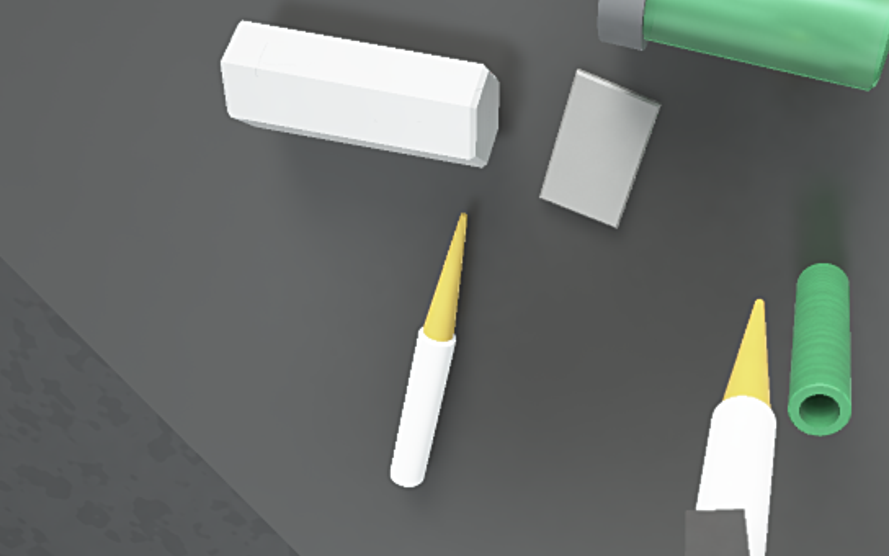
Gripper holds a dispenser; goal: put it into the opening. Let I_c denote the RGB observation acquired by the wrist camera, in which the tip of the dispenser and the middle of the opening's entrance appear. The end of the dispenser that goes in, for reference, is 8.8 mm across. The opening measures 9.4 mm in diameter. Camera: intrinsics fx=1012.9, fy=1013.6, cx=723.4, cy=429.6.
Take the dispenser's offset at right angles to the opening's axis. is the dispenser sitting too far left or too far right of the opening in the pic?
too far left
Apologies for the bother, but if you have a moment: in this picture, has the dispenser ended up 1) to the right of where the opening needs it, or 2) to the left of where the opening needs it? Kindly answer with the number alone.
2
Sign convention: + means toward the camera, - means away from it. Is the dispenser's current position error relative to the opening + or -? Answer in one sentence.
The error is +.
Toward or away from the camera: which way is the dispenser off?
Toward the camera
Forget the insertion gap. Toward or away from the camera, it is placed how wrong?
Too much toward the camera
